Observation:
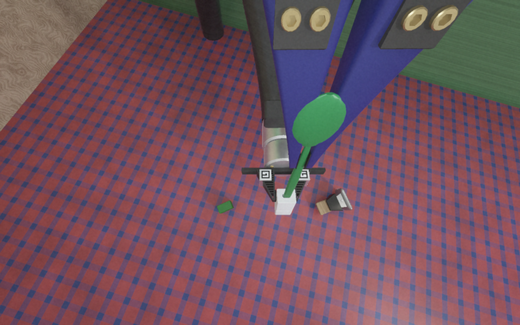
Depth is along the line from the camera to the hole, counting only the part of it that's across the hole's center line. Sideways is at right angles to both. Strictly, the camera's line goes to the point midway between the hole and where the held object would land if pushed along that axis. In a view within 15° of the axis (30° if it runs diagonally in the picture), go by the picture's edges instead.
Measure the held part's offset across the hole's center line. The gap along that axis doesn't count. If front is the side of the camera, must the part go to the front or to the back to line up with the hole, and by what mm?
To the back, 6.3 mm.
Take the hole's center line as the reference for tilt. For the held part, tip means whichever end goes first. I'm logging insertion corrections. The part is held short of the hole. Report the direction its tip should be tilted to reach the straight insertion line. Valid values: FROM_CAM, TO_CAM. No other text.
TO_CAM
